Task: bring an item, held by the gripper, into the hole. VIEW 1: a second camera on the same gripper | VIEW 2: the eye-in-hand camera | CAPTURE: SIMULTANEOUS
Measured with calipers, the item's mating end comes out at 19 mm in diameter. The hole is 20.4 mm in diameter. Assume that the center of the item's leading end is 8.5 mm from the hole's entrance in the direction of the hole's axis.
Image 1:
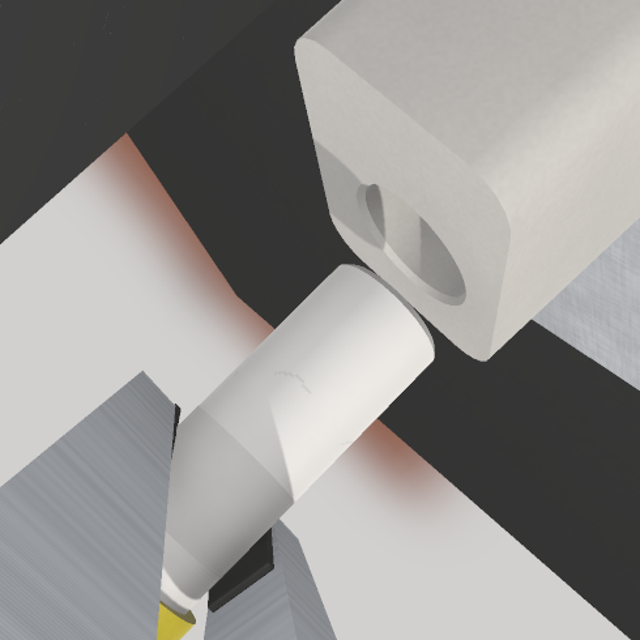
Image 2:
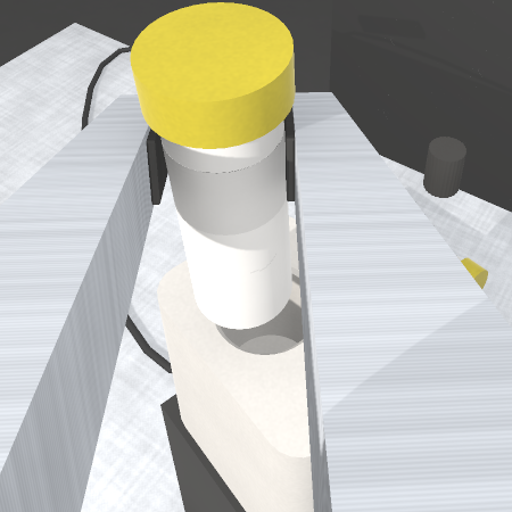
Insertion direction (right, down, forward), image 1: [0.73, -0.68, 0.06]
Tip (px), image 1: [389, 310]
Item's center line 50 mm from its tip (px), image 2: [218, 96]
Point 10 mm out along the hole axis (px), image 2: [266, 275]
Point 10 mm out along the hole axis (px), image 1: [359, 293]
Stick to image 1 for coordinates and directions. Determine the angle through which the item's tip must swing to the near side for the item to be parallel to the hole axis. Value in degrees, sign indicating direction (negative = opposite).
2
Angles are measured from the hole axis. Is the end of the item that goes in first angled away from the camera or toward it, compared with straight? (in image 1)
away
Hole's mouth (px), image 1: [410, 246]
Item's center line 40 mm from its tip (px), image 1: [190, 511]
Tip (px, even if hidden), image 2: [243, 288]
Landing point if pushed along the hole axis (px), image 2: [245, 313]
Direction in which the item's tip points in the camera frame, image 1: [0.70, -0.71, 0.09]
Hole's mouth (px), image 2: [267, 306]
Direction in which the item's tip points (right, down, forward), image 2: [0.01, 0.74, 0.67]
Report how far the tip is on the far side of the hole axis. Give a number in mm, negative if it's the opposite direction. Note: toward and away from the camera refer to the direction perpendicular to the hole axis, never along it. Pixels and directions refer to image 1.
-0.4
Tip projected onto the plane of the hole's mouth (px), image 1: [432, 270]
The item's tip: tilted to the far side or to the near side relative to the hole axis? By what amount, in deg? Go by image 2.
Far side, 3°
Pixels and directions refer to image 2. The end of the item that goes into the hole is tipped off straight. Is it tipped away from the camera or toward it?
away
